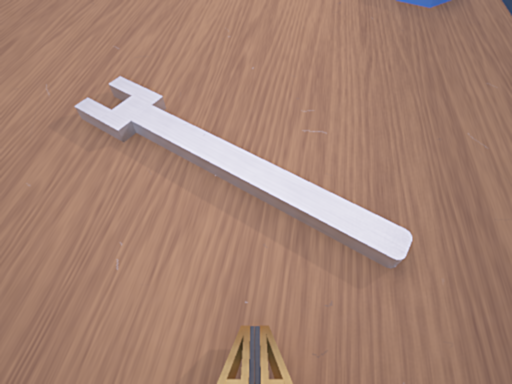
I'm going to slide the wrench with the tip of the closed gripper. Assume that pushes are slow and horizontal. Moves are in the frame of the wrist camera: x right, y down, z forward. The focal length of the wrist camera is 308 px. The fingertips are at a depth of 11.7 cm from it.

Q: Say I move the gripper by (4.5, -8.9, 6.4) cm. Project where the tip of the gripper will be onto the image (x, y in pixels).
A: (331, 131)

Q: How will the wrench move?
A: It slides, and turns counterclockwise by about 30° (seen from above).
